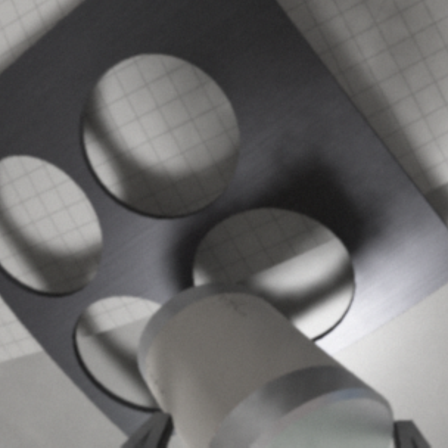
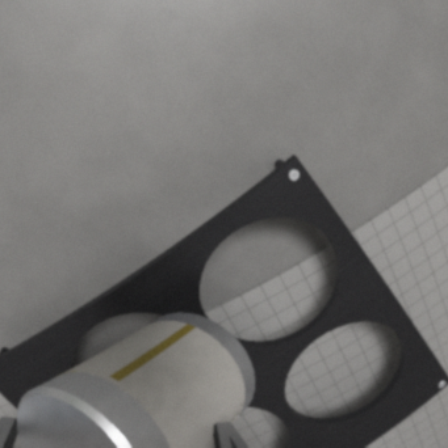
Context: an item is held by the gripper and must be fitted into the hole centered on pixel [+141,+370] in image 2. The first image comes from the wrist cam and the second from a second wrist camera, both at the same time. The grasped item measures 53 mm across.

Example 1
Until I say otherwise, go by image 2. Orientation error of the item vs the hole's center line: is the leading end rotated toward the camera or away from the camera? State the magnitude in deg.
5° away
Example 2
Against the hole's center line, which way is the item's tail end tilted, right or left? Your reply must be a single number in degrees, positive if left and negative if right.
35
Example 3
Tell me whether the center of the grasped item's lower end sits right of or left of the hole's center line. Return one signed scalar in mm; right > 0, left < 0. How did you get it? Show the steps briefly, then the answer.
Leading end at (196, 368), hole at (141, 370)
Gap along the axis ≈ 21.1 mm
Pushed straight in, it lands at (192, 342)
Its miss has a component of 52.2 px right
Scale that way ≈ 2.27 px/mm
Offset = 52.2 / 2.27 = 23.0 mm
So: 23.0
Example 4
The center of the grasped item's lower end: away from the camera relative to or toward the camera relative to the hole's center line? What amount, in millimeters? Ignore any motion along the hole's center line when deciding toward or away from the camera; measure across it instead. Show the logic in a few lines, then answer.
Image 2: leading end at (196, 368), hole at (141, 370)
Image 1: leading end at (206, 342), hole at (272, 284)
Let g be the gap along the axis, d the offset away from image 2's camera, and s the offset to the right in image 2
s ≈ 23.0 mm
In image 2 it looks -1.1 mm out along the axis: 0.57 g + 0.82 d - 0.07 s = -1.1
In image 1 it looks 26.7 mm out along the axis: 0.46 g - 0.86 d + 0.2 s = 26.7
Solving: g = 21.4 mm, d = -14.3 mm
So: 14.3 mm toward
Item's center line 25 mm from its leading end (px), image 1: (238, 379)
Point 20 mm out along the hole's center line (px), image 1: (267, 309)
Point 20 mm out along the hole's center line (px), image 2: (140, 396)
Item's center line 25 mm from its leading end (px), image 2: (161, 397)
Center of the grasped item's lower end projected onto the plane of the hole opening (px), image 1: (216, 314)
